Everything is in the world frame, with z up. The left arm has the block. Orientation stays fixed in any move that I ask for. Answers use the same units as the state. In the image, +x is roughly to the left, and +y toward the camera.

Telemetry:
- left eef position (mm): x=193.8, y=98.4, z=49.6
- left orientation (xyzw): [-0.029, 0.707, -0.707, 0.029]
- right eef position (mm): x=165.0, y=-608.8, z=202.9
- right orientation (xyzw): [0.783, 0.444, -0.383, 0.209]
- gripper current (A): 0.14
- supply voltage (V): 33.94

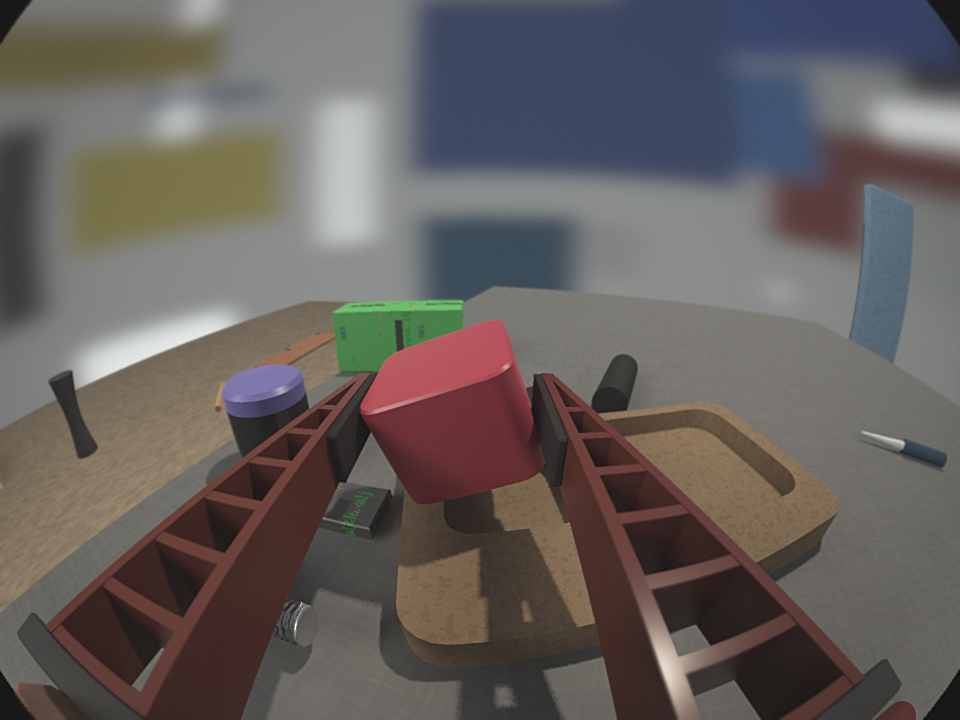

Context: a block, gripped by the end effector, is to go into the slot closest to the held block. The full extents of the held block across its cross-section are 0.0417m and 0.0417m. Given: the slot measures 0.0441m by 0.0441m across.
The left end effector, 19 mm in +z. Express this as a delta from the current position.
x=0.0, y=0.0, z=19.0
